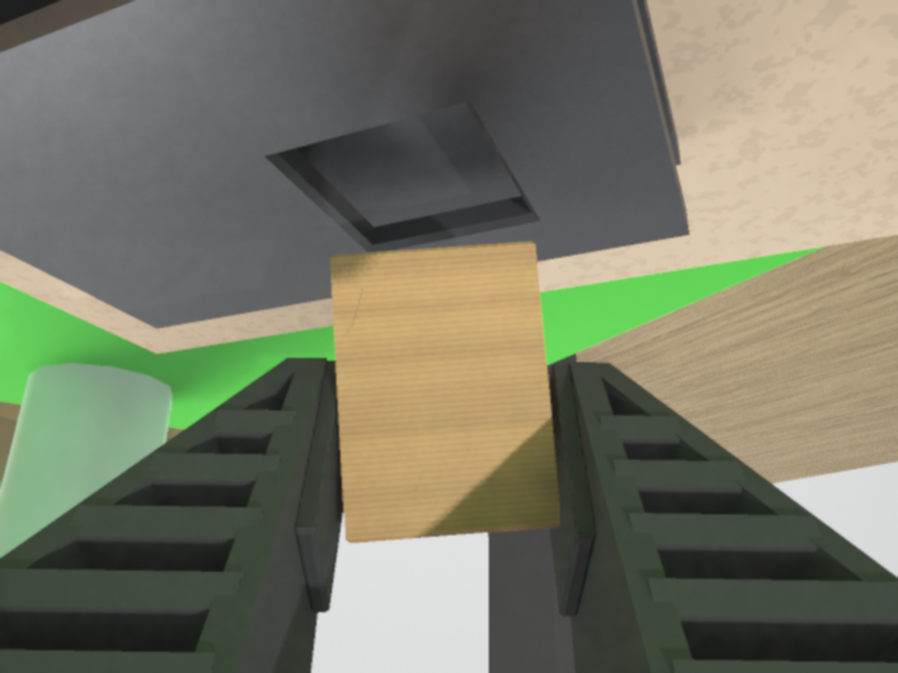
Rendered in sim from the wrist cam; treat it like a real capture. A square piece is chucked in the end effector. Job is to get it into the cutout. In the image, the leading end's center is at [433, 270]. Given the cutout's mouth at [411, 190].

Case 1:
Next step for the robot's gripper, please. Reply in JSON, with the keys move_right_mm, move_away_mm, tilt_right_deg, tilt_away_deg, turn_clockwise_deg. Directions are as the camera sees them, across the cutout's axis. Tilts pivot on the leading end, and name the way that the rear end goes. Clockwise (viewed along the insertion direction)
{"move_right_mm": -3.2, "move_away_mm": 2.4, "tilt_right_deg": -6, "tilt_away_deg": -14, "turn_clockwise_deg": -23}
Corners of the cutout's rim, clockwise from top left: [275, 158], [465, 108], [532, 218], [372, 250]
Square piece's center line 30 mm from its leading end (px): [451, 510]
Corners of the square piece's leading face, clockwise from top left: [334, 254], [530, 241], [511, 282], [355, 293]
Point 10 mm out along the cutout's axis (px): [409, 255]
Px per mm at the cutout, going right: 7.3
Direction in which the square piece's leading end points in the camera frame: [-0.08, -0.99, 0.14]
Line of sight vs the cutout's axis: 57°
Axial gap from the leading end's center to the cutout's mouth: 13 mm
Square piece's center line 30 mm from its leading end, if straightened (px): [427, 508]
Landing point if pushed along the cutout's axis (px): [435, 181]
